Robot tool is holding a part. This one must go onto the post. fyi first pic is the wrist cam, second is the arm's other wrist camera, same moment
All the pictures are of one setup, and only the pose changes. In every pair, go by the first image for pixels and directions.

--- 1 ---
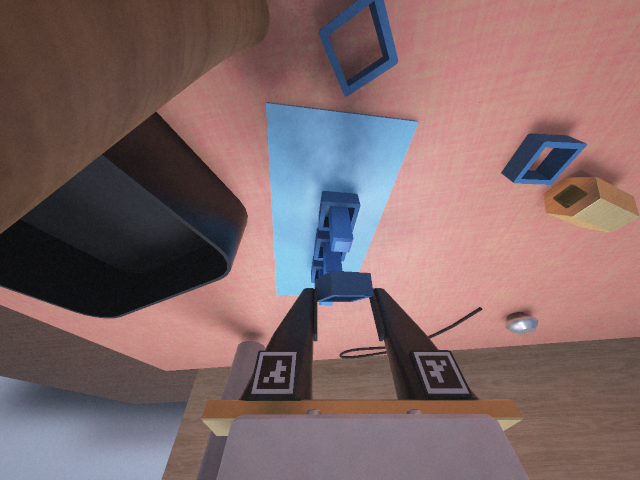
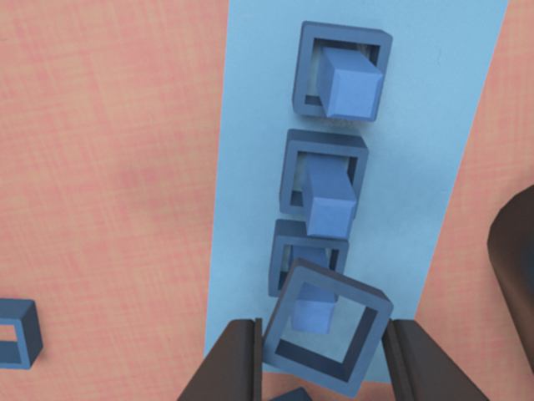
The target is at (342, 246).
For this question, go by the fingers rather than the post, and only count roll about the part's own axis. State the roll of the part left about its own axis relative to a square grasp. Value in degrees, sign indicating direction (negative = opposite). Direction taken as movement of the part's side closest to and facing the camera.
-21
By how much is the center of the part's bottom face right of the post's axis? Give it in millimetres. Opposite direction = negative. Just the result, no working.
-3
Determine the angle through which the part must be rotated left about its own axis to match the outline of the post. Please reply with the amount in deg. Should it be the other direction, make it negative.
15
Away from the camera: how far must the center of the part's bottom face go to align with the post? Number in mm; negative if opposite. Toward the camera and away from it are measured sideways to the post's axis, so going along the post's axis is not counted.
-12
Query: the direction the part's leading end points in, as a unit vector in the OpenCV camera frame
[-0.04, -0.92, 0.39]
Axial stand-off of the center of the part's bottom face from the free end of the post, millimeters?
14 mm

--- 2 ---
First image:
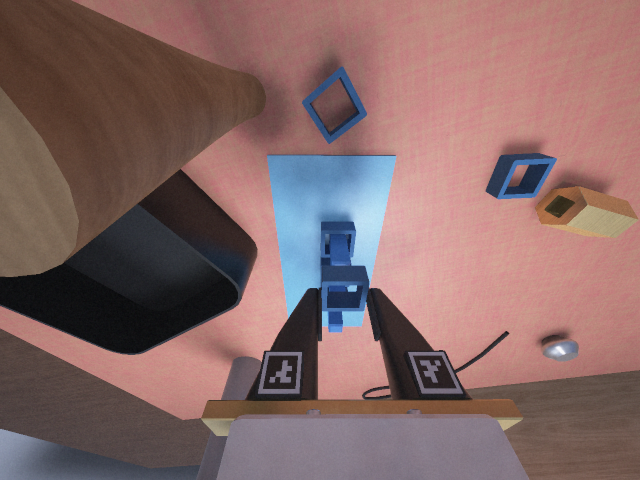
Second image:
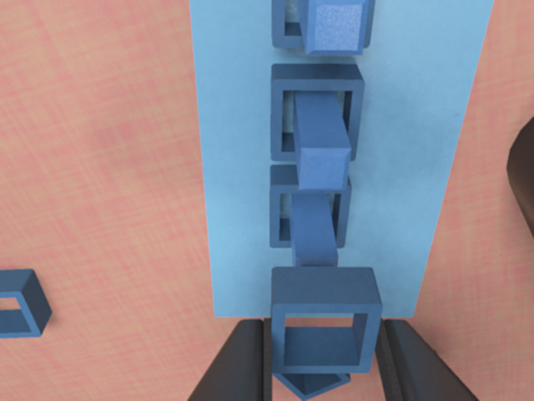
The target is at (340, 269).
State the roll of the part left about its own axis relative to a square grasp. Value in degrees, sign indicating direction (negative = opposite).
0
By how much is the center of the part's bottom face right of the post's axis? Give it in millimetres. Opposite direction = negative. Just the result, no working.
0
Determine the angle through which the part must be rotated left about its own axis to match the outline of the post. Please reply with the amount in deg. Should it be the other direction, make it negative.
0
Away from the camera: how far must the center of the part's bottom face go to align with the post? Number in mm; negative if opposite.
0
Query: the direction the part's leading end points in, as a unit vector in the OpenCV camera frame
[0.00, -0.58, 0.82]
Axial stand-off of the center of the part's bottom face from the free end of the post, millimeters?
10 mm

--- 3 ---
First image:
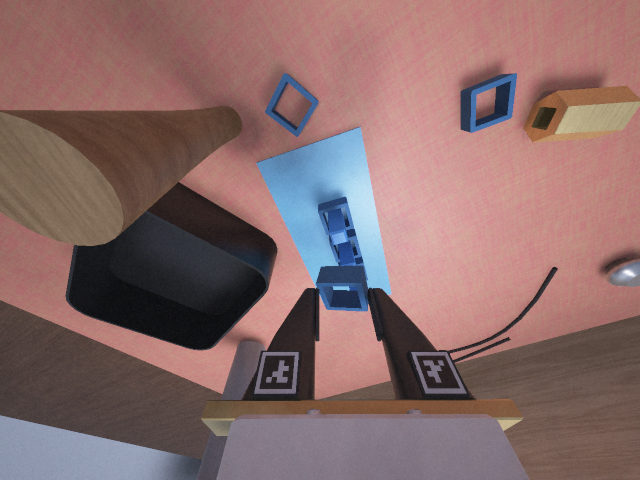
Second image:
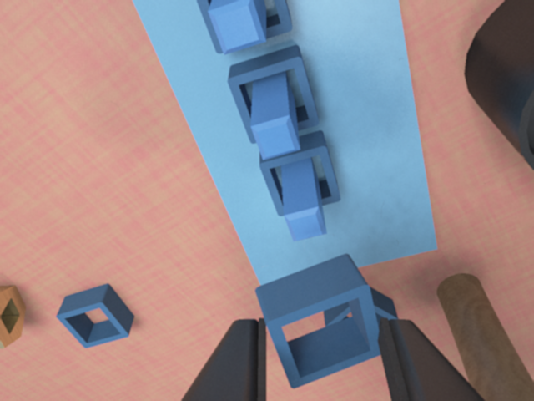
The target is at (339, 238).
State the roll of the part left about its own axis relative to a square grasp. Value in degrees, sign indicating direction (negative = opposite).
16
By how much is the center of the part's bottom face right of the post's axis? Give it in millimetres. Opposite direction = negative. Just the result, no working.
0
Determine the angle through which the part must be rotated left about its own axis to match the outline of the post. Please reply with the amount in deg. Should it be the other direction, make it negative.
3
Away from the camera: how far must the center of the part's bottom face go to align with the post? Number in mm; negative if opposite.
-5
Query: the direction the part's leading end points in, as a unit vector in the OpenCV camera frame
[0.22, -0.63, 0.74]
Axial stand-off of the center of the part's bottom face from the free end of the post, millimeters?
41 mm

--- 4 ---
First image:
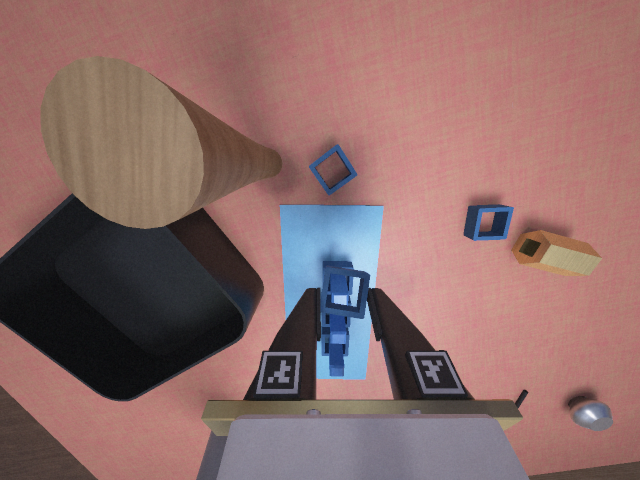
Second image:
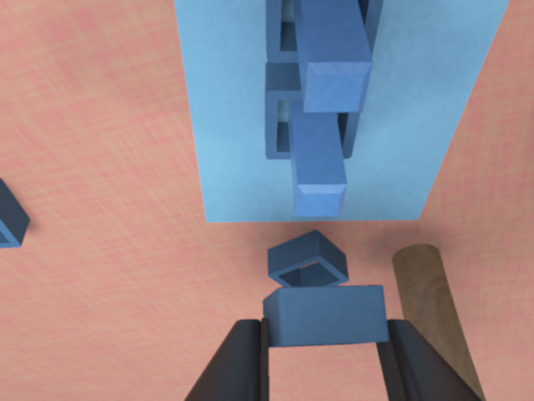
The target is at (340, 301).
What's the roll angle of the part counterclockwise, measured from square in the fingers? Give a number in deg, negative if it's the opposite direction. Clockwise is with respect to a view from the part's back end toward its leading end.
-9
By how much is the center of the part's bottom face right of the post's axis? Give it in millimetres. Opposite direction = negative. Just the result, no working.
3
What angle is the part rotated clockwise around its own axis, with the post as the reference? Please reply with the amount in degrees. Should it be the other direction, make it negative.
8
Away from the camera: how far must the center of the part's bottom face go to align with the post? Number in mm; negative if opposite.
19
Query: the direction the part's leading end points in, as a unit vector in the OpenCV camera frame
[0.04, 0.04, 1.00]
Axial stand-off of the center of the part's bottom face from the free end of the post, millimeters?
15 mm

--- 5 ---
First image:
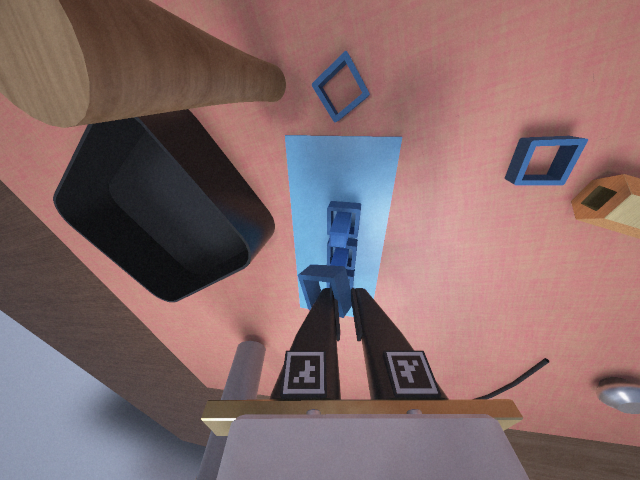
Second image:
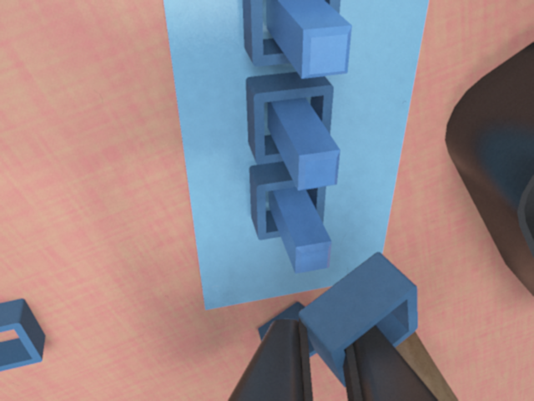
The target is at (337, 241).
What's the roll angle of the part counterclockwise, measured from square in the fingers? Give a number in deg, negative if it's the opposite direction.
17
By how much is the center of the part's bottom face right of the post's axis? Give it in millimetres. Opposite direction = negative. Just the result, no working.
4
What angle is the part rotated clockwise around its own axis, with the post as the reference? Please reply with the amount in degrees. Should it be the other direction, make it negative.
-18
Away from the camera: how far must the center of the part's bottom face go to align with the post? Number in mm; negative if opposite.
-13
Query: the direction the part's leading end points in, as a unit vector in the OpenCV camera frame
[0.54, -0.39, 0.75]
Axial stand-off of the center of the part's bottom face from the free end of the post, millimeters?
31 mm

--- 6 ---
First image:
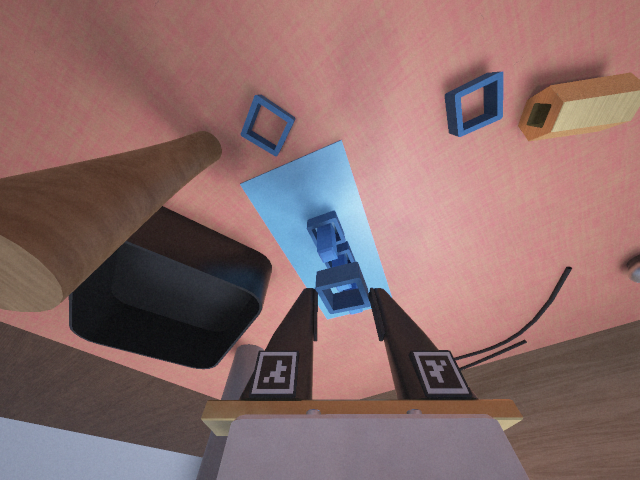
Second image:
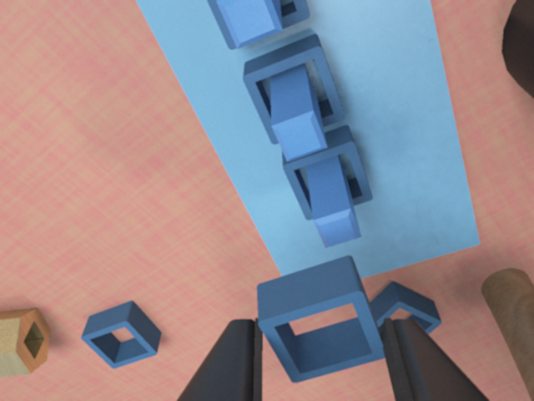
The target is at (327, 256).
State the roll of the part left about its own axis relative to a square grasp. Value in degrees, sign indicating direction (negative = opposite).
21
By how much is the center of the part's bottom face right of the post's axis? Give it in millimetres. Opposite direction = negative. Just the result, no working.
9
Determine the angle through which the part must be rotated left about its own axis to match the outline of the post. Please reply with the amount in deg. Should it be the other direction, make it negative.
1
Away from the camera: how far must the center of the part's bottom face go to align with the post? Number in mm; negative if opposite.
2
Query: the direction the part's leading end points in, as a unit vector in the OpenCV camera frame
[0.04, -0.59, 0.81]
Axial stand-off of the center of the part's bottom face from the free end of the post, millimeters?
28 mm
